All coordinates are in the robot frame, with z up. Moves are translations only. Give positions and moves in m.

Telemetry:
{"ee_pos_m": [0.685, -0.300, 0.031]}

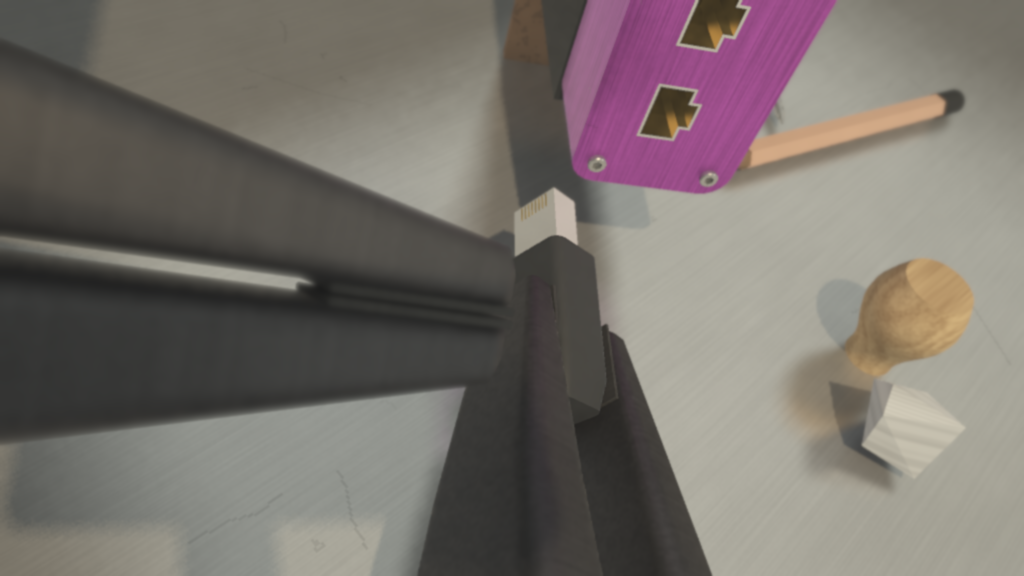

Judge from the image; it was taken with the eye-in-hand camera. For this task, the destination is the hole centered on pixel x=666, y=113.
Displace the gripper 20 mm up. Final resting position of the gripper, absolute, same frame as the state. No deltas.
[0.685, -0.300, 0.051]
